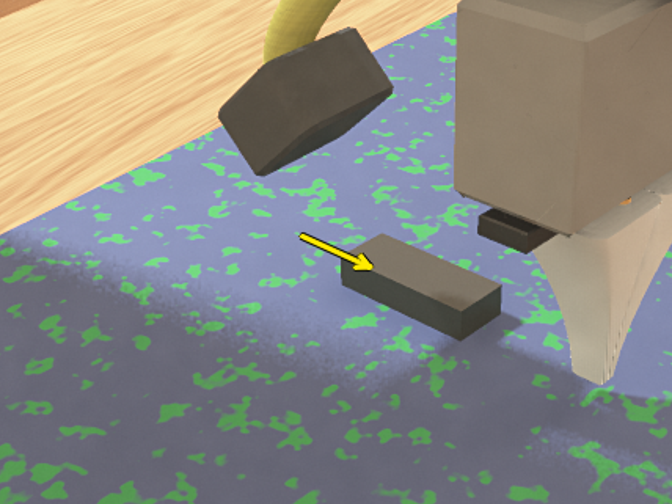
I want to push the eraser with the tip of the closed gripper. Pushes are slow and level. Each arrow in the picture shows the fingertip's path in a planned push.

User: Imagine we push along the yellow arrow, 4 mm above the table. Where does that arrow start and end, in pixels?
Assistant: From [302, 236] to [369, 266]

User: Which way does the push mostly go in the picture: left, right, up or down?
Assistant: right

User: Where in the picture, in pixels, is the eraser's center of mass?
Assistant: [419, 284]

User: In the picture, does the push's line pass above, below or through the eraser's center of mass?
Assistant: Through it

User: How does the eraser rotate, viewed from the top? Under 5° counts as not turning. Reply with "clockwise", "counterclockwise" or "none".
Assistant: none
